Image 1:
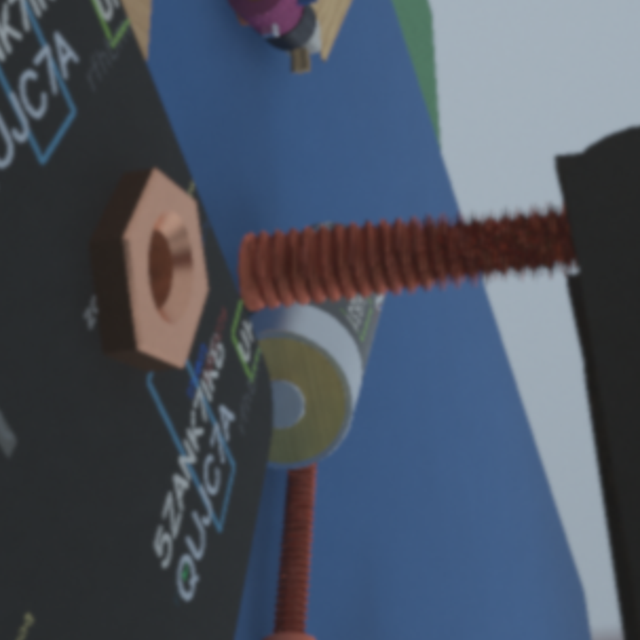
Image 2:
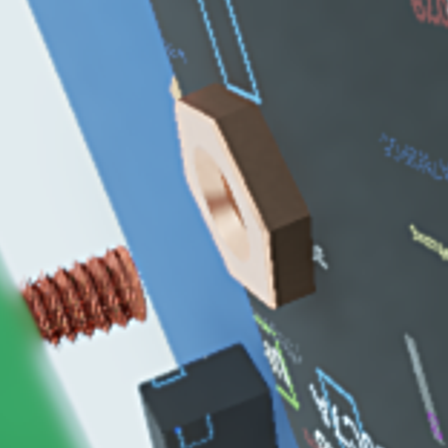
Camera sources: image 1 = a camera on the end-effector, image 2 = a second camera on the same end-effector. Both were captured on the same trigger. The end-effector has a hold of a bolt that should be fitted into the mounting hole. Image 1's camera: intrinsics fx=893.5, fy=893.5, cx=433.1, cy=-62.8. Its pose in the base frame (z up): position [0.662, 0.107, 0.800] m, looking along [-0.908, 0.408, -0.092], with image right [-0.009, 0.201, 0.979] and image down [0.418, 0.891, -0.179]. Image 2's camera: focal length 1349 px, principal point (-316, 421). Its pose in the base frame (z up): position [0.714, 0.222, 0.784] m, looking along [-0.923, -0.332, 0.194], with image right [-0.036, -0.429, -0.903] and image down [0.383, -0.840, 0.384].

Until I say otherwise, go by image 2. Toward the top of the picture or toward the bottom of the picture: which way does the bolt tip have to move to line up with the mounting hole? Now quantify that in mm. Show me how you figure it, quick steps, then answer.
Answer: Tip at (135, 282), mounting hole at (221, 204)
Gap along the axis ≈ 10.4 mm
Pushed straight in, it lands at (244, 236)
Its miss has a component of 38.7 px toward the bottom of the picture
Scale that way ≈ 10.78 px/mm
Offset = 38.7 / 10.78 = 3.6 mm
So: up, 3.6 mm
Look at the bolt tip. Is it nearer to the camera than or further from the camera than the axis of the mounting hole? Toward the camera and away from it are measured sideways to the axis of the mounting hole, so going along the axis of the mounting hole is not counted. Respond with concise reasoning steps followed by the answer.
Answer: Image 2: tip at (135, 282), mounting hole at (221, 204)
Image 1: tip at (247, 271), mounting hole at (171, 266)
Let g be the gap along the axis, d the offset away from image 2's camera, and s the offset downward in image 2
s ≈ 3.6 mm
In image 2 it looks 9.4 mm out along the axis: 0.98 g + 0.21 d = 9.4
In image 1 it looks 1.7 mm across the axis (down is positive): -0.89 d - 0.45 s = 1.7
Solving: g = 10.4 mm, d = -3.7 mm
So: nearer
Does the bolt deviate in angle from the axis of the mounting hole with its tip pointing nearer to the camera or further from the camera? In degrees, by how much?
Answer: 0°
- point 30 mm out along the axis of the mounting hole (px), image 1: (434, 226)
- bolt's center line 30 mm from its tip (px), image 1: (531, 241)
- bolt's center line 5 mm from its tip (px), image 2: (82, 299)
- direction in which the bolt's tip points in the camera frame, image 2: [0.93, -0.31, -0.19]
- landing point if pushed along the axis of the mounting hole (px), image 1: (153, 285)
